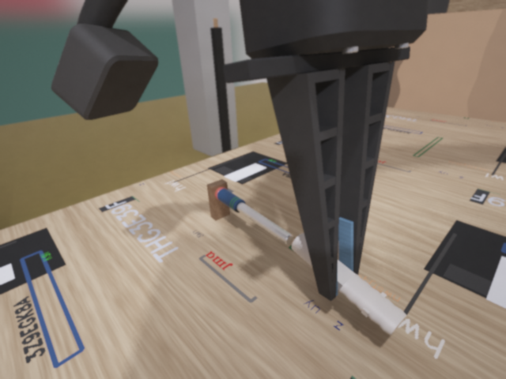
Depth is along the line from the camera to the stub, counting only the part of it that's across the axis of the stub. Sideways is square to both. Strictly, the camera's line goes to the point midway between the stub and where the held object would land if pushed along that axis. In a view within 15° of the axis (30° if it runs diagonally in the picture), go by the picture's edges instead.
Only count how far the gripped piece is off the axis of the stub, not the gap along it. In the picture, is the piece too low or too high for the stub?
It's too high in the picture.

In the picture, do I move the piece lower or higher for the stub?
Move it lower in the picture.

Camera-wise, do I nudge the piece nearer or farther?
farther

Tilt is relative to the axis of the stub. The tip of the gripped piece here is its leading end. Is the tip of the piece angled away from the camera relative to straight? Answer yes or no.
no

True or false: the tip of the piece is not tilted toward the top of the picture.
False

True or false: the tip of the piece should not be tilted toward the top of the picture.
True

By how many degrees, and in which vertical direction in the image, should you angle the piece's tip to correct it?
6° down
